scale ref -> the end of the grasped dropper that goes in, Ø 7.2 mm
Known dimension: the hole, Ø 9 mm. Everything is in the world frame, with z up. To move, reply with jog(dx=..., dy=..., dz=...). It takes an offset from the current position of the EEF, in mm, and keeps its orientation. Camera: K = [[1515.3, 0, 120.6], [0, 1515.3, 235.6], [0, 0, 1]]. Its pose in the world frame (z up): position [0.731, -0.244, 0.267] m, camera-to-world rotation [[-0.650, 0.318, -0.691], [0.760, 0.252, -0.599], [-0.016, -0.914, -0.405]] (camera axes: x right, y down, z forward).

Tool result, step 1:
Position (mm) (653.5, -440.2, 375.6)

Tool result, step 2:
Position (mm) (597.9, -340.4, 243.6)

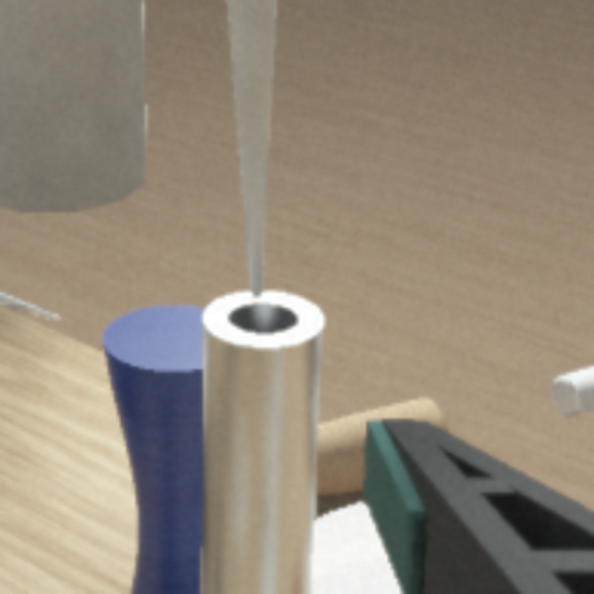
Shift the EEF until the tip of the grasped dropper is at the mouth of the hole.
jog(dx=1.9, dy=2.4, dz=-1.5)
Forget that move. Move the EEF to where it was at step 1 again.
jog(dx=55.6, dy=-99.8, dz=132.0)
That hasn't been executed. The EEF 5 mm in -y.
jog(dx=0.0, dy=-5.0, dz=0.0)
